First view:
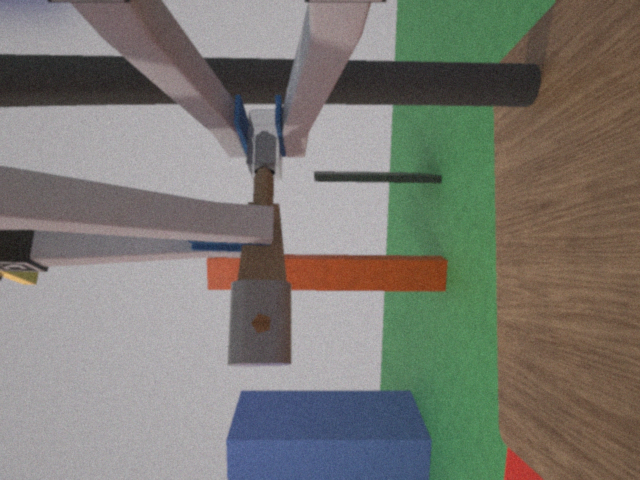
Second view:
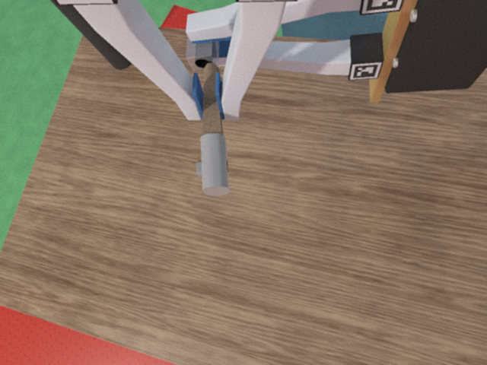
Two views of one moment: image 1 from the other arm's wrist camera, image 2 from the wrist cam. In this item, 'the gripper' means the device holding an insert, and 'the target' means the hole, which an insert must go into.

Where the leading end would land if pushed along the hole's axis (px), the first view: (264, 167)
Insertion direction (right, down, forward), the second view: [0.01, -0.97, 0.25]
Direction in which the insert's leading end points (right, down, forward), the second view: [-0.07, -0.97, 0.24]
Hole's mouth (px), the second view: (202, 63)
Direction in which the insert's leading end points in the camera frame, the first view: [-0.02, -0.94, 0.35]
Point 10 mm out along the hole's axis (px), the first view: (263, 196)
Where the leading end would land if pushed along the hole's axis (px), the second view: (210, 63)
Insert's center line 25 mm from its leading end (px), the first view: (262, 232)
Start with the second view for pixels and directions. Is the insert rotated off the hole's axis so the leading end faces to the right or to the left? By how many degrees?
4 degrees left
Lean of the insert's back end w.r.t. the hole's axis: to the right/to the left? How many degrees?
4 degrees right
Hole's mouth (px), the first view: (264, 172)
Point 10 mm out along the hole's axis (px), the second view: (201, 79)
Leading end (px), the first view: (264, 170)
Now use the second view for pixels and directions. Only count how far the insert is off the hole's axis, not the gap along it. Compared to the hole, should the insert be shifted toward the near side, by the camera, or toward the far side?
Toward the far side, 1.2 mm.
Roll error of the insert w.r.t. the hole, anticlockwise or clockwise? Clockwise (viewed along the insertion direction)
Clockwise
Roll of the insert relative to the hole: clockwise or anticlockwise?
Clockwise
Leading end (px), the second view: (210, 65)
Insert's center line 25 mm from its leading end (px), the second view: (212, 107)
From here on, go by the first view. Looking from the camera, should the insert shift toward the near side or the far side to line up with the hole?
Far side
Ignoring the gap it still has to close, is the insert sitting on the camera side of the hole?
Yes
